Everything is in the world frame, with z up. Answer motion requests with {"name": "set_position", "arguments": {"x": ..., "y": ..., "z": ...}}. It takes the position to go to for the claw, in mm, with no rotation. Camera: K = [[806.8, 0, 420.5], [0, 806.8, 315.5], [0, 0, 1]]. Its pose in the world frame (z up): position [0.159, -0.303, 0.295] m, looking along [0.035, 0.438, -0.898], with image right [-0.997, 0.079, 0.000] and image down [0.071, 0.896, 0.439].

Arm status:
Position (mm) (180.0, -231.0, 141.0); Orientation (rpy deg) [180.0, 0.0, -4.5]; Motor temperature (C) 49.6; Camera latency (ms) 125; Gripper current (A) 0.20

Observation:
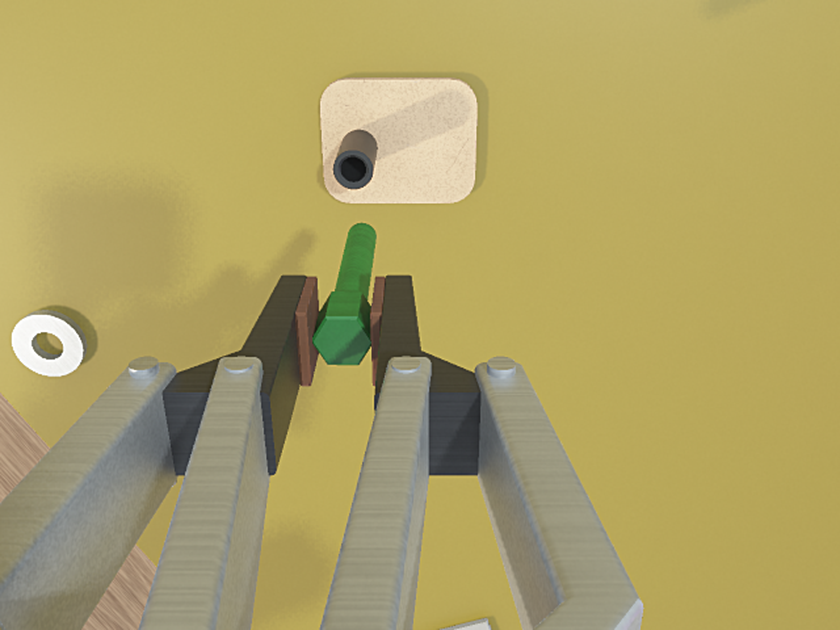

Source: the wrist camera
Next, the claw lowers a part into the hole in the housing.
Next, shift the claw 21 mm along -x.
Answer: {"name": "set_position", "arguments": {"x": 159.0, "y": -231.0, "z": 141.0}}
